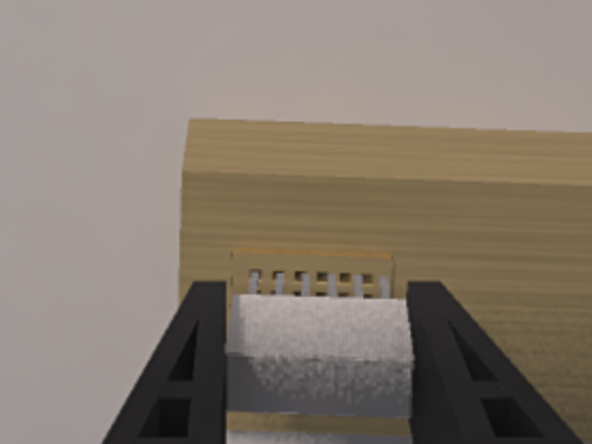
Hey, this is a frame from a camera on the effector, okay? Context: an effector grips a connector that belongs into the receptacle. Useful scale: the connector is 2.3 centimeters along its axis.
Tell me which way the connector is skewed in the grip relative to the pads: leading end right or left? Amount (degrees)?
4° right
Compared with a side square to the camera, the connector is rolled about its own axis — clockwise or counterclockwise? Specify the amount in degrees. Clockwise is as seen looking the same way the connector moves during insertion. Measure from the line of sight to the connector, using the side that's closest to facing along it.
1° clockwise
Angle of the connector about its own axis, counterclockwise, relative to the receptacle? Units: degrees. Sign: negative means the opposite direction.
2
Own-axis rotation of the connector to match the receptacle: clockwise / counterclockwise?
Clockwise
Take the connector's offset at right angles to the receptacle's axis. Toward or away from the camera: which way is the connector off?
Toward the camera
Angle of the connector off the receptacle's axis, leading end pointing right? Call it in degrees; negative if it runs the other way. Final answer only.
4
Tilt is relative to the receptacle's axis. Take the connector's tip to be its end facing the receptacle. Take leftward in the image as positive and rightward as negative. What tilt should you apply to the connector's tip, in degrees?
4°
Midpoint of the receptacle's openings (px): (311, 287)
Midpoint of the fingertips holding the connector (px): (315, 337)
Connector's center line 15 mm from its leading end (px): (318, 348)
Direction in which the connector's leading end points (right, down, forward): [0.06, -0.27, 0.96]
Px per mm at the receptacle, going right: 6.4
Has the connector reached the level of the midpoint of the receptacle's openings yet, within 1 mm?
No
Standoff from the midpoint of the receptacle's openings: 21.5 mm
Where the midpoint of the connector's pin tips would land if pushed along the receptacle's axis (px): (310, 223)
